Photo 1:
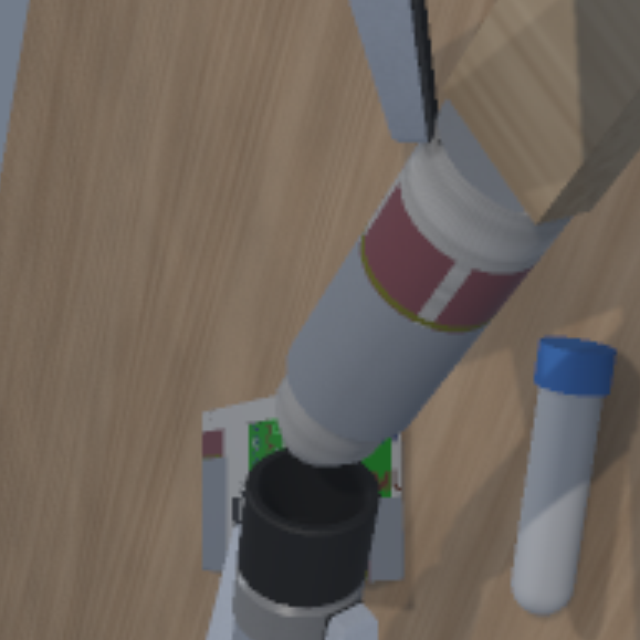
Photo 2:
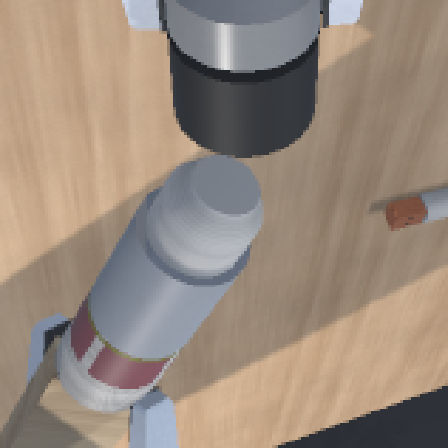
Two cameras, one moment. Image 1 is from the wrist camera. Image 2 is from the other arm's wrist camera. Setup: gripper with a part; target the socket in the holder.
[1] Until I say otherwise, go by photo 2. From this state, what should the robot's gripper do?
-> Swing the part's back end 22 degrees right and 2 degrees toward the camera, pivoting on its tip. Shift the part 2 mm right and 3 mm away from the camera. Then guide it straight in.

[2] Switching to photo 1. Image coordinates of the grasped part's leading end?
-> [316, 433]

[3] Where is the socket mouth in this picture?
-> [314, 486]

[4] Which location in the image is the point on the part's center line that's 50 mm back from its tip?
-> [497, 176]

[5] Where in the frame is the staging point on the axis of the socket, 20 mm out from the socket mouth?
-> [331, 364]

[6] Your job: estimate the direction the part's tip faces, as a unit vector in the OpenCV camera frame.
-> [-0.49, 0.56, 0.67]

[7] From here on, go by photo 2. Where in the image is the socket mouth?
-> [244, 105]

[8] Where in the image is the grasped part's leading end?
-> [226, 184]

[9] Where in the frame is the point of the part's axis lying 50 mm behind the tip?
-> [112, 354]

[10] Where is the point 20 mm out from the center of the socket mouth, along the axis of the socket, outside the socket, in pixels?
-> [245, 203]

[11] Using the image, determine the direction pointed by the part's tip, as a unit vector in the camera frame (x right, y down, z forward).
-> [0.41, -0.54, -0.73]

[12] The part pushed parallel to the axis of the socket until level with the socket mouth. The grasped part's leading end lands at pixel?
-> [225, 123]

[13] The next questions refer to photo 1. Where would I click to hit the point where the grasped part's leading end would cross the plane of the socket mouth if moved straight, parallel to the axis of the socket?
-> [306, 505]
